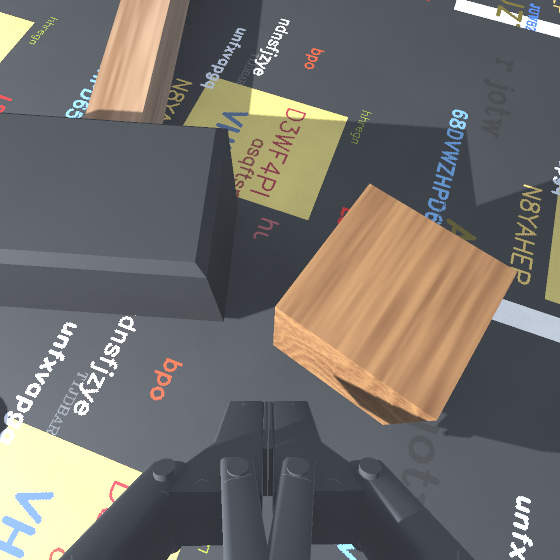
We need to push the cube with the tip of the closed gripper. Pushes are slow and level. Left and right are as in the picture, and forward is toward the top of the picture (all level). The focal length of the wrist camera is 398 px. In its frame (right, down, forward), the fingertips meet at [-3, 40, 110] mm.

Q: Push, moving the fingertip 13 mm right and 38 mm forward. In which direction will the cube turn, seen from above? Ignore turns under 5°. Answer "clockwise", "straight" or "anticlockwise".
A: clockwise

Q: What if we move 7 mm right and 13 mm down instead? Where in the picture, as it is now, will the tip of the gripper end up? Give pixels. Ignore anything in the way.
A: [289, 425]

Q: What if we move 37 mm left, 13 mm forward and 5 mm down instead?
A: [144, 377]

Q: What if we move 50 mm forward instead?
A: [269, 258]

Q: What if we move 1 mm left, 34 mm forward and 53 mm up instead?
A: [263, 220]

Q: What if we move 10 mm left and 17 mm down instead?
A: [237, 425]
